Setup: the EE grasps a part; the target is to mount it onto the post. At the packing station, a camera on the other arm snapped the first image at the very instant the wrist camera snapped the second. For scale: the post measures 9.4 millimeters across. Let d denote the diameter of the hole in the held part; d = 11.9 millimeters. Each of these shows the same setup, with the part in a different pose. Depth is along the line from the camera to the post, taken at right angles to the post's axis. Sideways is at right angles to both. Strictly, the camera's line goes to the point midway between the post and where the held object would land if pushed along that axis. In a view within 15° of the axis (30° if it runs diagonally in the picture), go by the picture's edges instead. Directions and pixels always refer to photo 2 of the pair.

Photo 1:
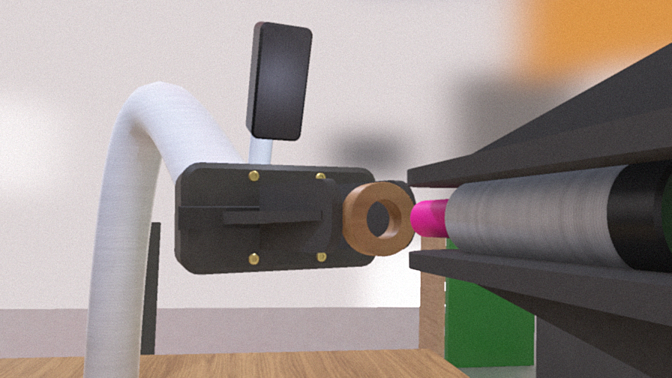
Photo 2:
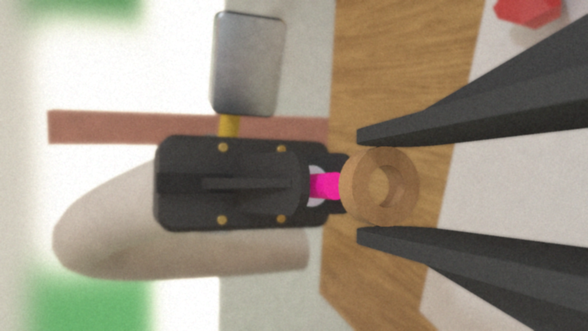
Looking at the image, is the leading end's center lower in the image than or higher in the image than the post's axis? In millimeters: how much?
0.0 mm
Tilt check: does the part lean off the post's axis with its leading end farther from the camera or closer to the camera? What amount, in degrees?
0°
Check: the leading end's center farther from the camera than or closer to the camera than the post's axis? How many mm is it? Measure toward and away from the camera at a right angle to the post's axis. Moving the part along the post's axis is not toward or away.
0.0 mm
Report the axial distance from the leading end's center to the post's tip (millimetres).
22.8

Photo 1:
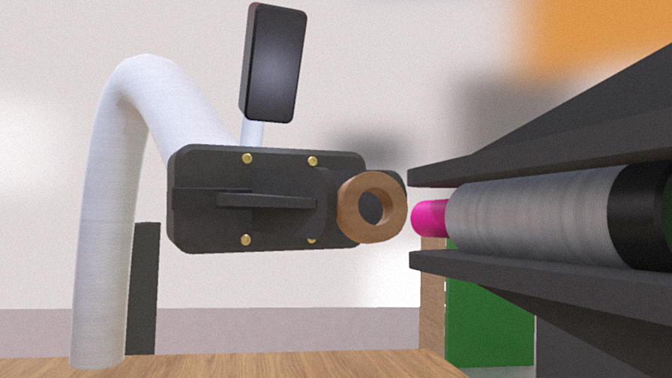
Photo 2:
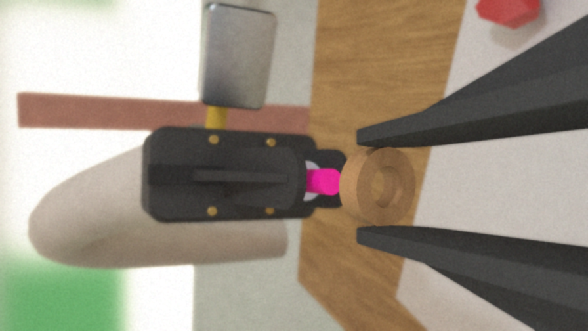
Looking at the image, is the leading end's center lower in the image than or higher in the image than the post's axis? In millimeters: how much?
0.3 mm lower
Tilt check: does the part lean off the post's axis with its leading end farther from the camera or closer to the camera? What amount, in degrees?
6° closer
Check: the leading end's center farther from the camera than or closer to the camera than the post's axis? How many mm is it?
4.0 mm closer
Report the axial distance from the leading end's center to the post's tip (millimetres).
28.5

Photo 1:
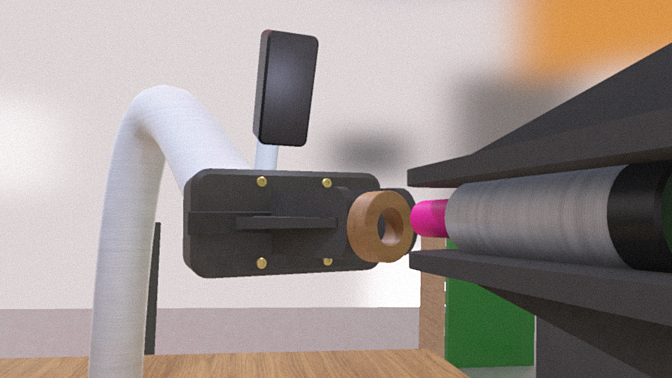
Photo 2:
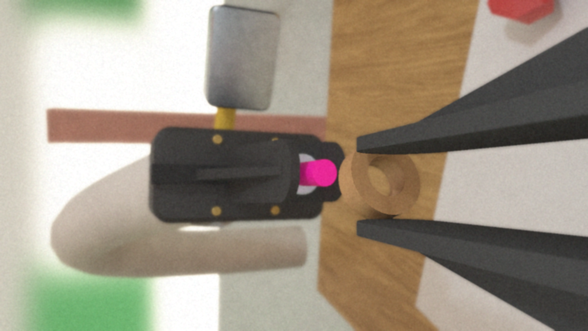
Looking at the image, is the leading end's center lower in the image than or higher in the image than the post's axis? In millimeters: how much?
4.3 mm lower
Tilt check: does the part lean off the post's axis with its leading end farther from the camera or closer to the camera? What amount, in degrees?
1° closer
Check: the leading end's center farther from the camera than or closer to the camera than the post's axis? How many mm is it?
2.2 mm farther
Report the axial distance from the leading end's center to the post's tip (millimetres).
26.5

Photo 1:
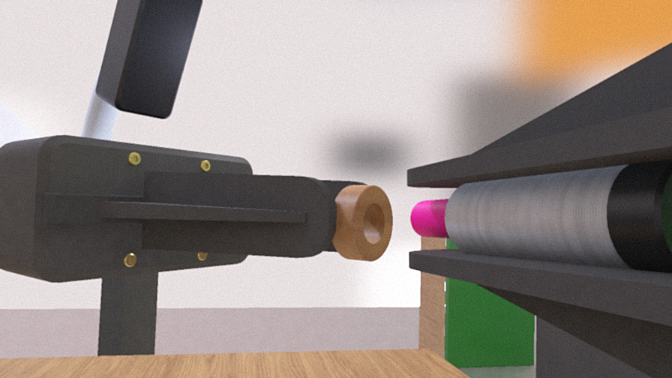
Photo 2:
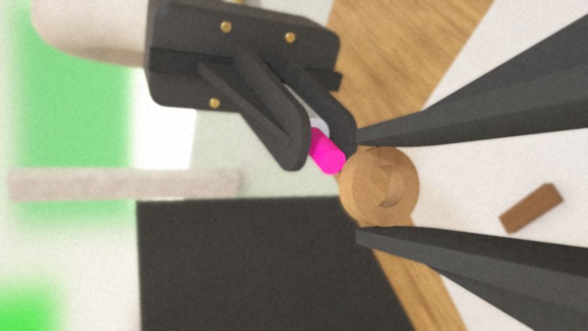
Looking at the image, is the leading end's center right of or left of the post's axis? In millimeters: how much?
3.8 mm right
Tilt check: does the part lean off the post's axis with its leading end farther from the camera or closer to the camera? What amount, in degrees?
22° farther
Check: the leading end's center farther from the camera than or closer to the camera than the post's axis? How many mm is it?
1.4 mm closer
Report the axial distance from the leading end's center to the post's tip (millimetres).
21.7

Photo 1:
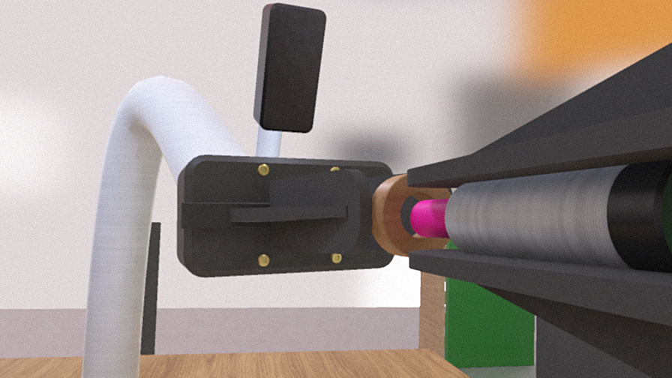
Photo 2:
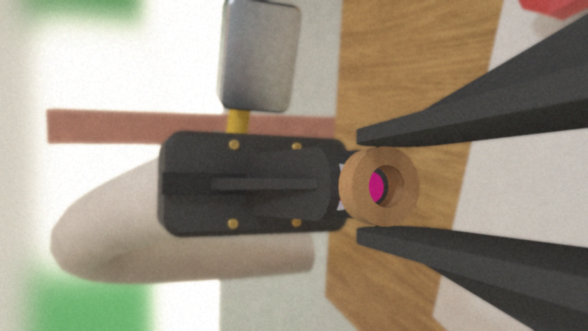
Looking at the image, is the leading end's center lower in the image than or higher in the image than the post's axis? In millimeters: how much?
0.3 mm higher
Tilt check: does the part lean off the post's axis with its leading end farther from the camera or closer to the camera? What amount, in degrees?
0°
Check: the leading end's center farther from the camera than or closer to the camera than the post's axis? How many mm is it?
0.9 mm closer
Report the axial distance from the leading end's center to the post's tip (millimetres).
2.1

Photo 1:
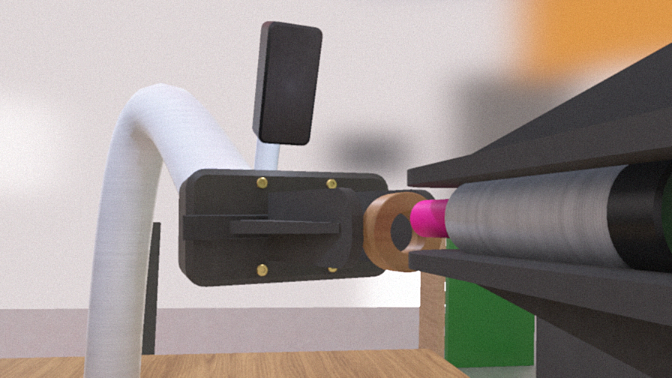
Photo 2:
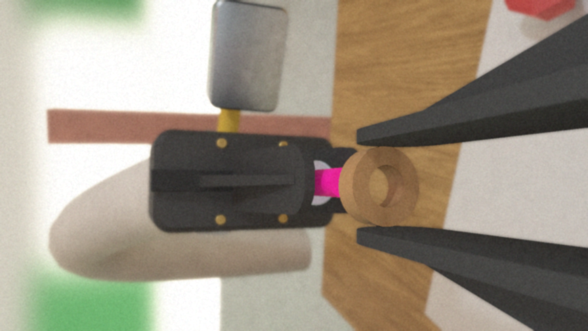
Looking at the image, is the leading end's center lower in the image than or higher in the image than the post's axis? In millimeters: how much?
1.3 mm lower
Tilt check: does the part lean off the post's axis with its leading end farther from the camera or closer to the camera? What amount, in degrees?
1° closer
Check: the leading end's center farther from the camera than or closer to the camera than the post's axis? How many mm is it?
3.7 mm farther
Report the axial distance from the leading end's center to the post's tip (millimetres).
10.7
